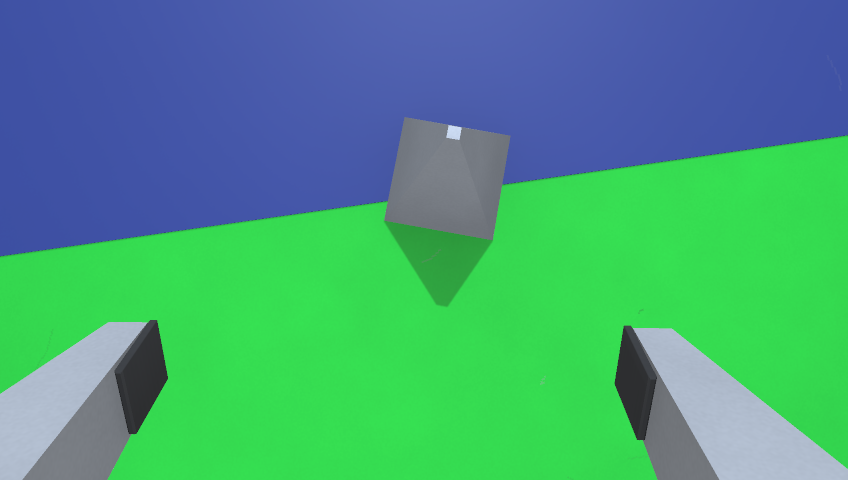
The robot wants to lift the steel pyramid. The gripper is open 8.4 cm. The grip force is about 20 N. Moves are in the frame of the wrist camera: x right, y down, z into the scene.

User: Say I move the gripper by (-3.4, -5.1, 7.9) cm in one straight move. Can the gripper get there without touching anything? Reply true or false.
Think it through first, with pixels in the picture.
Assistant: Path of the gripper's tip: (390, 351) to (291, 138)
Height above the table: 10.5 cm to 3.6 cm
After 8.7 cm, a finger hits the steel pyramid at (459, 139).
Answer: false

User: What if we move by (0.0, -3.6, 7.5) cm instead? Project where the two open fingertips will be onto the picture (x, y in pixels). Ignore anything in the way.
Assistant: (261, 186) and (544, 189)

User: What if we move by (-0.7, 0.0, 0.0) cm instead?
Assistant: (123, 349) and (578, 354)
